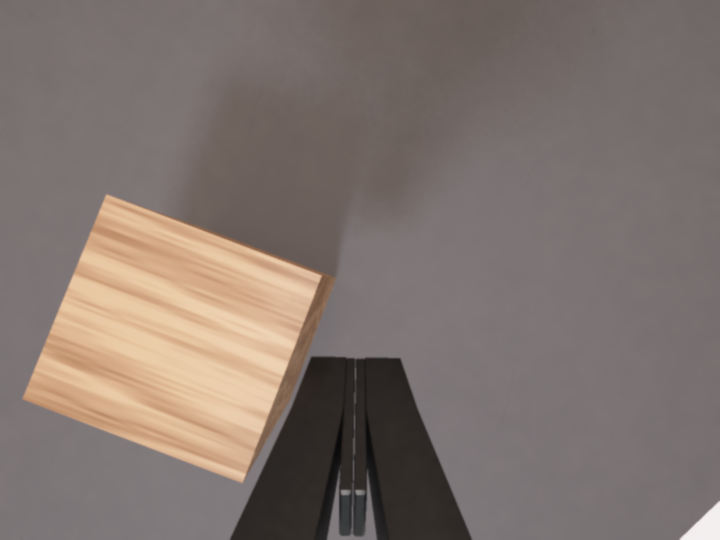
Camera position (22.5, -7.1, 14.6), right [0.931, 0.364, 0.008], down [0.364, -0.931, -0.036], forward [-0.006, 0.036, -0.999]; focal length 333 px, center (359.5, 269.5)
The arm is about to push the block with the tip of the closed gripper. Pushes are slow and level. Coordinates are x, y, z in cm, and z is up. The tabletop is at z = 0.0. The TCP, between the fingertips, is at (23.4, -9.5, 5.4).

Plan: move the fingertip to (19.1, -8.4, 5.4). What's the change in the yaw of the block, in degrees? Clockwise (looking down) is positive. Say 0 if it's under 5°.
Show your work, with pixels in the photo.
The push goes from (355, 376) to (224, 282).
In the photo, it goes mostly left.
The center of mass is at (220, 322). Projected to the push's height, it's at (184, 333).
The push's line passes above the center of mass.
Pushing left, above the center of mass, turns it counterclockwise.
Answer: -26

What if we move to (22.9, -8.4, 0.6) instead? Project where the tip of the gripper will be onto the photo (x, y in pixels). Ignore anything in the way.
(353, 316)

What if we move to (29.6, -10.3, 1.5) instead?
(496, 424)

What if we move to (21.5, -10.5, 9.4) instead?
(211, 463)
